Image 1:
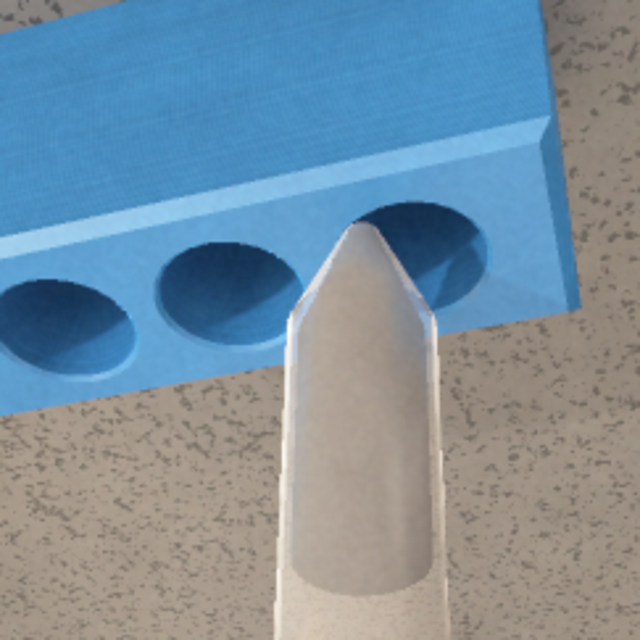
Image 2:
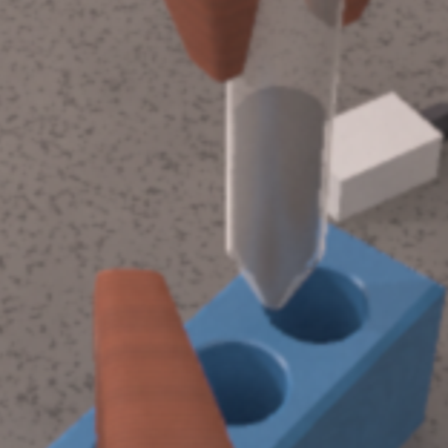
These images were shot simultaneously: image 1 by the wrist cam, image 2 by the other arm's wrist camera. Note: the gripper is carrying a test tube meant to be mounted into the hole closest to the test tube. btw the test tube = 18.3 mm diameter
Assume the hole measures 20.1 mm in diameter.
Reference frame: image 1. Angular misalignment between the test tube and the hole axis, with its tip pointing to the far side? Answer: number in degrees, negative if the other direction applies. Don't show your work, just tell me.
0.0
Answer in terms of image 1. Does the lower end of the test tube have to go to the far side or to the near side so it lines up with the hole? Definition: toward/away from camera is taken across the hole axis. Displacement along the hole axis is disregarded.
far side
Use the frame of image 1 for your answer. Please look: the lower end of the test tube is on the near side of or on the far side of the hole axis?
near side
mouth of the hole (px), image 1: (412, 264)
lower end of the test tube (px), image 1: (361, 235)
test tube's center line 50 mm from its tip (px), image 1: (361, 567)
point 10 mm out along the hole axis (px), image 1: (414, 321)
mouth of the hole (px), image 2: (316, 302)
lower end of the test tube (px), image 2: (272, 300)
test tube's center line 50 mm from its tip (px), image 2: (280, 111)
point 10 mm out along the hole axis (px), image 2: (318, 268)
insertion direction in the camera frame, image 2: [0.11, 0.71, 0.69]
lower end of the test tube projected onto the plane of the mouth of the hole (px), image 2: (272, 300)
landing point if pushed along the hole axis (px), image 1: (361, 234)
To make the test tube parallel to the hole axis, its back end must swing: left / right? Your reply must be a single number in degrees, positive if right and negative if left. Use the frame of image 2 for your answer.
0.0
